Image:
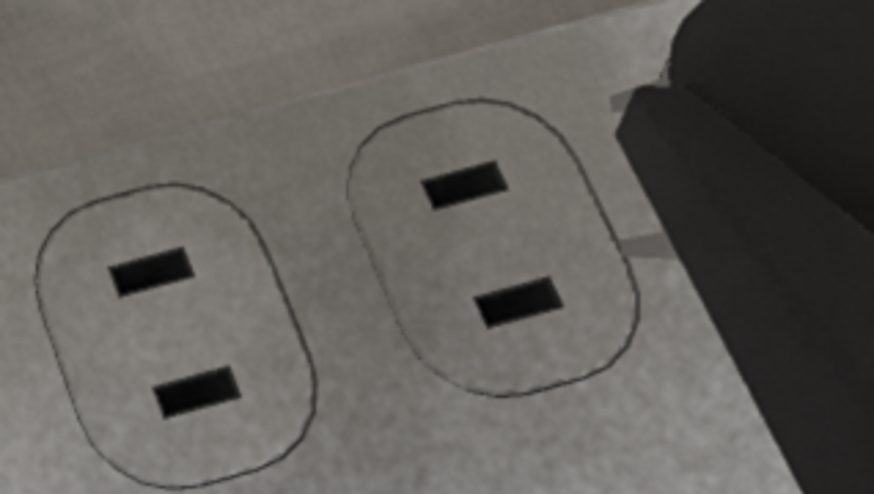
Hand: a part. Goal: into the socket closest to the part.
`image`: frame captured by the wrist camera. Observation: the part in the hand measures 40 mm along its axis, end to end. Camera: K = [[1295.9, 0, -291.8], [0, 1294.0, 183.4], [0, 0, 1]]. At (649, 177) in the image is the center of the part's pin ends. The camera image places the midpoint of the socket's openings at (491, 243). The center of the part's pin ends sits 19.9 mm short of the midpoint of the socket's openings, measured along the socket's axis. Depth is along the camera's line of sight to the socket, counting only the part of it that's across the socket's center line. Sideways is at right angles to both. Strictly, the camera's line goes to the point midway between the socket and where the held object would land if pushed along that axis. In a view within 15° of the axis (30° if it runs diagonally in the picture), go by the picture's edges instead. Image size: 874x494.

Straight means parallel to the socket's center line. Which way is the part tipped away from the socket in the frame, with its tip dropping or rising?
rising
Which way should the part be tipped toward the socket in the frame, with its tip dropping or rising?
dropping
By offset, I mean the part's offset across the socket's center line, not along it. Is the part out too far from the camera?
Yes
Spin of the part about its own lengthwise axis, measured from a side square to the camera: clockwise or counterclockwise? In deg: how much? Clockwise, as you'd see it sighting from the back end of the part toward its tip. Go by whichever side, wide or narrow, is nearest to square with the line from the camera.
clockwise, 16°
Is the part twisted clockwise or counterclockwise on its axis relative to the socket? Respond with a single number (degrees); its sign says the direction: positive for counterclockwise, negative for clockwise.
-18
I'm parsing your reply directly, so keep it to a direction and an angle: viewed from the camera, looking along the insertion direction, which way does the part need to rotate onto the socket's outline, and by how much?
counterclockwise 18°
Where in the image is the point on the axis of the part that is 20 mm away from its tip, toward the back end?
(842, 131)
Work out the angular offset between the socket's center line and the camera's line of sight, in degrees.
31°
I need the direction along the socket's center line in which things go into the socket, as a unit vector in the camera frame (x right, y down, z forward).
[0.05, 0.28, 0.96]
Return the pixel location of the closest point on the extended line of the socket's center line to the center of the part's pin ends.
(611, 189)
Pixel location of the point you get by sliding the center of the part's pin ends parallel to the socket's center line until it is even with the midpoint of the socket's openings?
(524, 233)
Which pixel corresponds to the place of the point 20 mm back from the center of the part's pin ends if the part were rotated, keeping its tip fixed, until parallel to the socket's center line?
(828, 99)
